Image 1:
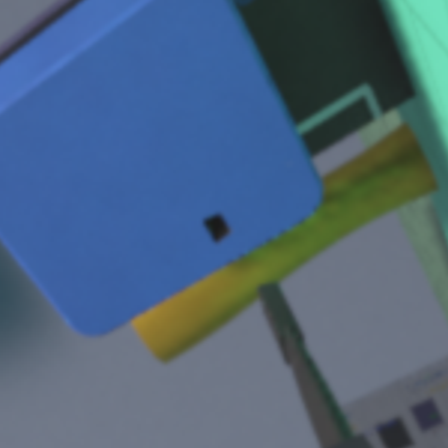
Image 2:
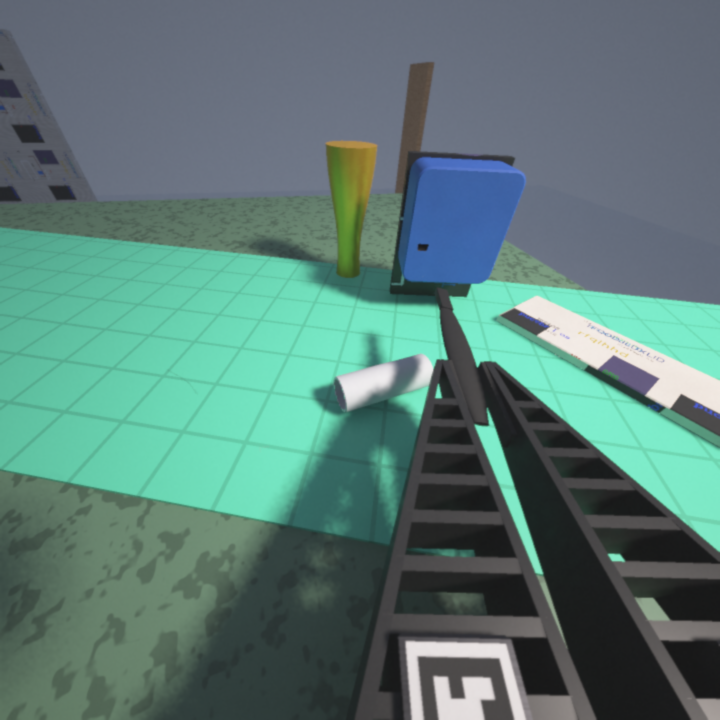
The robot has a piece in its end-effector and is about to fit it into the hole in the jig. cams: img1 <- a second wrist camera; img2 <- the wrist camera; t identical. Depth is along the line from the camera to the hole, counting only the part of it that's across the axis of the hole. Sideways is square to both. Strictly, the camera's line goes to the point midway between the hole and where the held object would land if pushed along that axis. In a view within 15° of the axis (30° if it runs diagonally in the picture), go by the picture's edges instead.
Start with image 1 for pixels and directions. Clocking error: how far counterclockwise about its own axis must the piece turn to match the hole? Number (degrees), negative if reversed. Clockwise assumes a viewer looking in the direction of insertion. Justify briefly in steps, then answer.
Across its tip, its midline runs from (259, 299) to (280, 292)
Matched to the hole, that would run from (260, 301) to (279, 290)
So it's rolled about 14° clockwise
Final answer: 14
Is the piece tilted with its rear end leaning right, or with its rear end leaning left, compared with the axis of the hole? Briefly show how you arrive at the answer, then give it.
Tip at (270, 295)
30 mm back along its center line: (319, 403)
If it were straight, that would be at (307, 406)
The difference has a component of 12.5 px right
At about 7.45 px/mm, that's 12.5 / 7.45 = 1.7 mm
Its rear end leans asin(1.7 / 30) = 3° that way, so its tip points left
Final answer: Right
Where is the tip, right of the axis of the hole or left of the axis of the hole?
Right
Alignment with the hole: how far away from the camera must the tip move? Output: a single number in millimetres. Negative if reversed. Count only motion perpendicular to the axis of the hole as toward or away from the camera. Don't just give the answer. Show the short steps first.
Image 1: tip at (270, 295), hole at (217, 227)
Image 2: tip at (440, 291), hole at (422, 247)
Let g be the gap along the axis, d the offset away from image 1's camera, and s the offset to the right in image 1
s ≈ 5.3 mm
In image 1 it looks 13.4 mm out along the axis: 0.47 g + 0.88 d - 0.03 s = 13.4
In image 2 it looks 22.3 mm out along the axis: 0.41 g - 0.62 d + 0.67 s = 22.3
Solving: g = 38.2 mm, d = -5.0 mm
Final answer: 5.0
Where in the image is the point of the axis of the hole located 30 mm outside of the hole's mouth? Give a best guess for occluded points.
(239, 305)
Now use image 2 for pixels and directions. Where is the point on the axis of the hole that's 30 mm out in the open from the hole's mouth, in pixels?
(432, 271)
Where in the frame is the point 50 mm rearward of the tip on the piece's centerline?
(463, 366)
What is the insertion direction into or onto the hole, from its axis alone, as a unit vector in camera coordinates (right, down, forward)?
[0.02, -0.69, 0.72]
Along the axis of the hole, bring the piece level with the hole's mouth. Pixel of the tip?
(427, 258)
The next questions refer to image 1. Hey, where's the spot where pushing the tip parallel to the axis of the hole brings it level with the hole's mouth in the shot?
(236, 195)
